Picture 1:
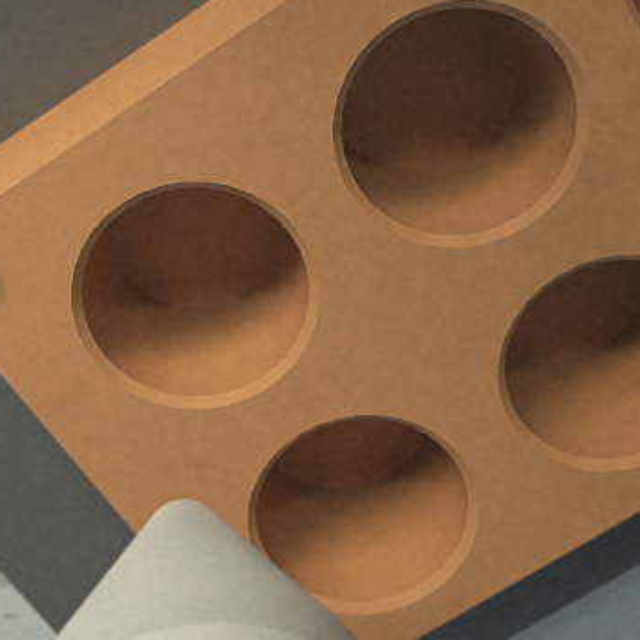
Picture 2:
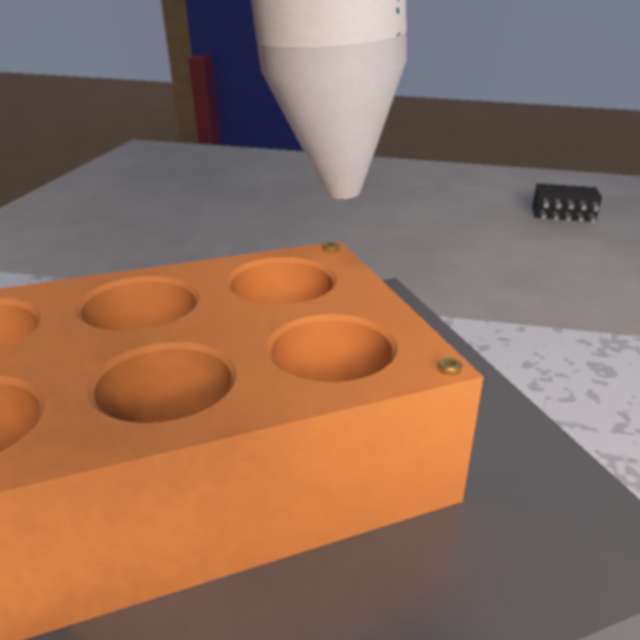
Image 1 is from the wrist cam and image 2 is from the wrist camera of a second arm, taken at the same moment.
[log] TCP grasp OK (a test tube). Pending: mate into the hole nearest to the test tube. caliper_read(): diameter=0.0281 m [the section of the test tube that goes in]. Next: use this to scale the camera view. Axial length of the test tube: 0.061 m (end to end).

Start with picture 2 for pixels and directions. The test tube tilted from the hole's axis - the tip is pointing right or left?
right
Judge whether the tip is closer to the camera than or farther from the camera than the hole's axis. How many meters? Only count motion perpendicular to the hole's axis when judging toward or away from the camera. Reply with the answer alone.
farther, 0.0084 m
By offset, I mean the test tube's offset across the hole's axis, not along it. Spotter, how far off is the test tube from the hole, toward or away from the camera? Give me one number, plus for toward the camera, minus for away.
-8.4 mm
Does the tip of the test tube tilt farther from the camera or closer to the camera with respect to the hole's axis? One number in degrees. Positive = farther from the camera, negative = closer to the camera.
1
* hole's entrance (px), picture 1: (195, 298)
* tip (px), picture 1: (183, 531)
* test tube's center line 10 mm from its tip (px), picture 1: (189, 601)
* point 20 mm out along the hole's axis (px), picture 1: (192, 380)
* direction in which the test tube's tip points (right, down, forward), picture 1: [-0.10, -0.23, 0.97]
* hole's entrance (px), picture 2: (332, 345)
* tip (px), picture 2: (343, 193)
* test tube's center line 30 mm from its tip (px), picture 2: (331, 35)
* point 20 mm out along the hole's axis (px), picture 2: (332, 266)
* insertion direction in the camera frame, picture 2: [-0.03, 0.81, 0.58]
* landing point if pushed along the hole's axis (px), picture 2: (342, 328)
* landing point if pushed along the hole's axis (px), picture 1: (191, 361)
